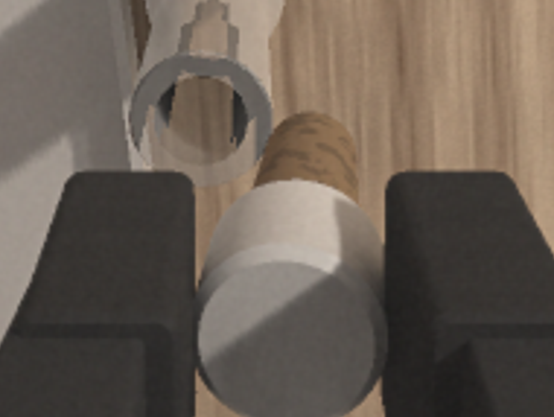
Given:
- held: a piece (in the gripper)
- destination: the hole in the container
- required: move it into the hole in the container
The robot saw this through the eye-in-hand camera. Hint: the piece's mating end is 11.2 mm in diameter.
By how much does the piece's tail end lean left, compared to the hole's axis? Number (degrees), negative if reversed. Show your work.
Tip at (310, 155)
30 mm back along its center line: (293, 284)
If it were straight, that would be at (329, 289)
The difference has a component of 35.0 px left
At about 11.8 px/mm, that's 35.0 / 11.8 = 3.0 mm
Its tail end leans asin(3.0 / 30) = 6° that way, so its tip points right
So: +6
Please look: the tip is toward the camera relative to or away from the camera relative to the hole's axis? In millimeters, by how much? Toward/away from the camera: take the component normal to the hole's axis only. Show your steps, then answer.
Tip at (310, 155), hole at (200, 120)
Gap along the axis ≈ 14.9 mm
Pushed straight in, it lands at (304, 109)
Its miss has a component of 10.9 px toward the camera
Scale that way ≈ 7.88 px/mm
Offset = 10.9 / 7.88 = 1.4 mm
So: 1.4 mm toward
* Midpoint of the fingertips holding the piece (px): (288, 290)
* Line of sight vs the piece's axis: 21°
